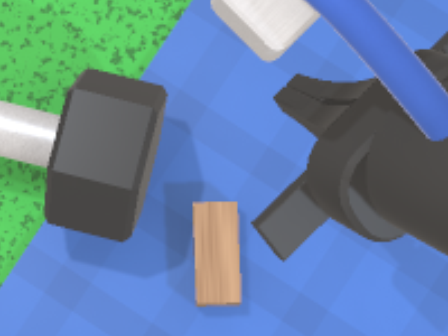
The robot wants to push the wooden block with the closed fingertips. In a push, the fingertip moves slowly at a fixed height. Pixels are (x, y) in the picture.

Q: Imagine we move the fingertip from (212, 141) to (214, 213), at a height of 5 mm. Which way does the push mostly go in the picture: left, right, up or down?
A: down

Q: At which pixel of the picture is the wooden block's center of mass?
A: (216, 254)

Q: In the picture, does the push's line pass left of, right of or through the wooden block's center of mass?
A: Through it

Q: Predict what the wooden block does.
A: It slides along with almost no turn.
